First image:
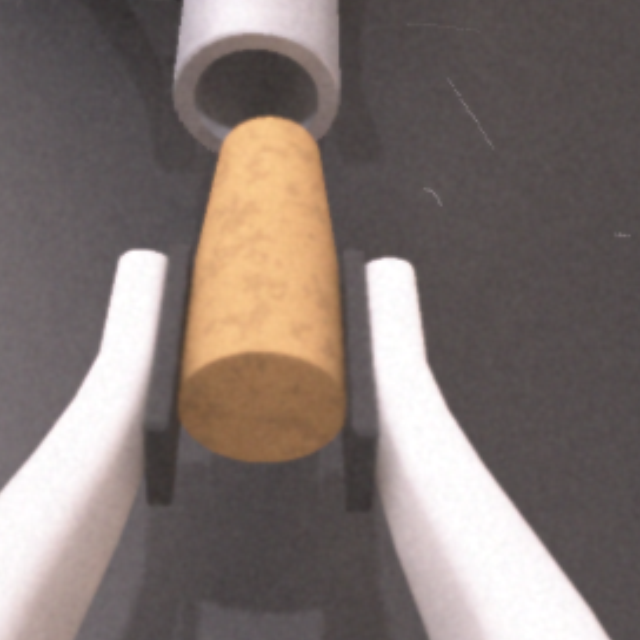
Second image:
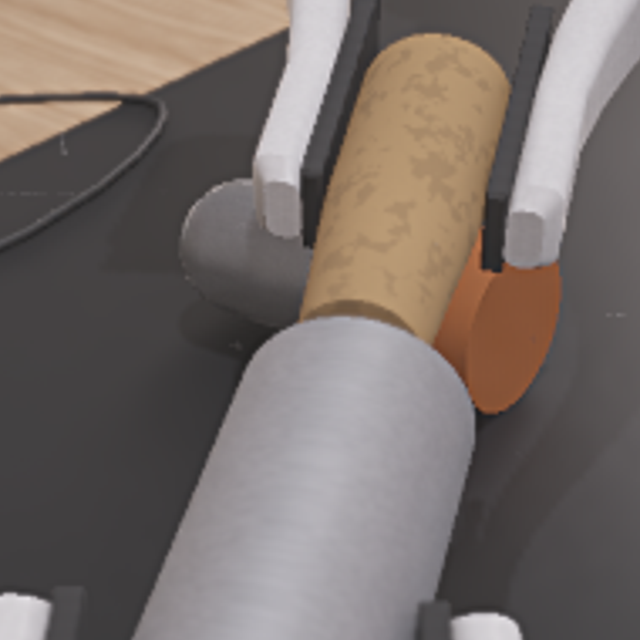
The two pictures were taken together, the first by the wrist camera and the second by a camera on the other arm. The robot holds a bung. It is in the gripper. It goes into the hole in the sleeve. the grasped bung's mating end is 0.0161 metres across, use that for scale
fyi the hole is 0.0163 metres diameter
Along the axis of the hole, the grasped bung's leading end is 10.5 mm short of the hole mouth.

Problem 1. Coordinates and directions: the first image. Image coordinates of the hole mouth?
(256, 100)
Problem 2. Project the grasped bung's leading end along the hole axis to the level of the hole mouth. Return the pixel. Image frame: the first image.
(271, 105)
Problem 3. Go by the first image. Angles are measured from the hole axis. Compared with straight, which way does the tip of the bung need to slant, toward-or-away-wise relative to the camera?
Toward the camera
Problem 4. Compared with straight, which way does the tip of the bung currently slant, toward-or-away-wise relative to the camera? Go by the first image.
Away from the camera
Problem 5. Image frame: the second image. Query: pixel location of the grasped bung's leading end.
(358, 352)
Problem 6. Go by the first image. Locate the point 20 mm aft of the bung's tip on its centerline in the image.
(266, 265)
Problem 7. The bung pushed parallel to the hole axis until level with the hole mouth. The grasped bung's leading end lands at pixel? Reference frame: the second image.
(334, 419)
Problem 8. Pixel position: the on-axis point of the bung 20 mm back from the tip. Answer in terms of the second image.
(398, 225)
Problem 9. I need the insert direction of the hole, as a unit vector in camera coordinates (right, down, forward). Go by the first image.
[0.02, -0.77, 0.64]
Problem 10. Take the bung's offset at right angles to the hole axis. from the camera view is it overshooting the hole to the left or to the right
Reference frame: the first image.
to the right
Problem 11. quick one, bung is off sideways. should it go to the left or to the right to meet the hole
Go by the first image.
to the left
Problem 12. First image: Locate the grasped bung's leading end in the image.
(269, 159)
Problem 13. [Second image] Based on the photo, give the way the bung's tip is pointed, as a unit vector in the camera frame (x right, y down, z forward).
[-0.25, 0.77, -0.58]
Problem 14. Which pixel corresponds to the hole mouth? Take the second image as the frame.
(357, 416)
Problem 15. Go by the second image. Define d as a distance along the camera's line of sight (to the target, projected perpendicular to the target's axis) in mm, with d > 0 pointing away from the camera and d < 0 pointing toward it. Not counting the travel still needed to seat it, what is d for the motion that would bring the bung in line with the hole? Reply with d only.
-1.2
